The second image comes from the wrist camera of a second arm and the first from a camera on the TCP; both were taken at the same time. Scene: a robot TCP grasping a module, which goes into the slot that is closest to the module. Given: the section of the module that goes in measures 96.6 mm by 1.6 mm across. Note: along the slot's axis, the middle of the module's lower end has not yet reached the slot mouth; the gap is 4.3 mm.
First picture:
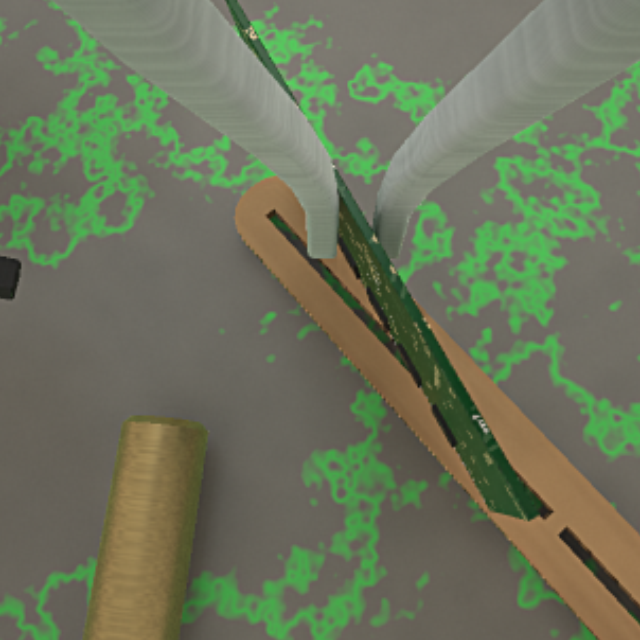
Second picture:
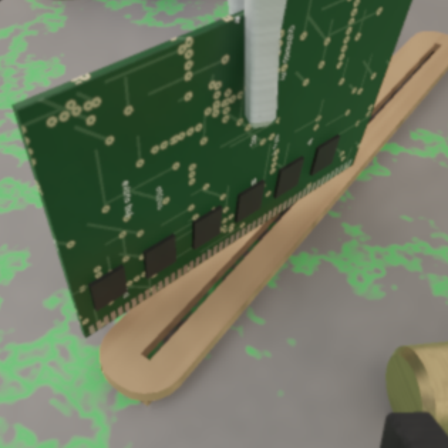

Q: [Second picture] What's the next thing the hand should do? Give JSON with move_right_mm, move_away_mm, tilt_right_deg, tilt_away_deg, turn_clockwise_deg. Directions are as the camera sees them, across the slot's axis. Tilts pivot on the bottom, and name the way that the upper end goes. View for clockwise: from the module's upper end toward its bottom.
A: {"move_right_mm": 5.9, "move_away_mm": 5.4, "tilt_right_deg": -2, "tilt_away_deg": 5, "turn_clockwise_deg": -14}
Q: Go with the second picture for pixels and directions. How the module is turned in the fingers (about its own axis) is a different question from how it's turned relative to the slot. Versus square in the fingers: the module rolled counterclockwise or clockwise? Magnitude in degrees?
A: counterclockwise, 27°
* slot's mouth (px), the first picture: [397, 351]
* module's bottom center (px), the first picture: [384, 316]
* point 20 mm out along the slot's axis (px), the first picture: [400, 333]
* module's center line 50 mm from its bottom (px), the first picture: [364, 246]
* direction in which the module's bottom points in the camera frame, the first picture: [0.15, 0.33, 0.93]
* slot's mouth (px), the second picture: [257, 237]
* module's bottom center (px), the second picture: [235, 238]
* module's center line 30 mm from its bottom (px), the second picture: [247, 157]
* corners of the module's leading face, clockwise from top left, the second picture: [91, 328], [343, 166], [347, 169], [95, 333]
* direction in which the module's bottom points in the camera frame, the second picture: [-0.03, 0.62, 0.79]
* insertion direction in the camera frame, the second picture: [-0.01, 0.68, 0.73]
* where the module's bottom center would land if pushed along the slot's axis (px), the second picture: [234, 248]
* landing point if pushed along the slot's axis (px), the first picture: [384, 321]
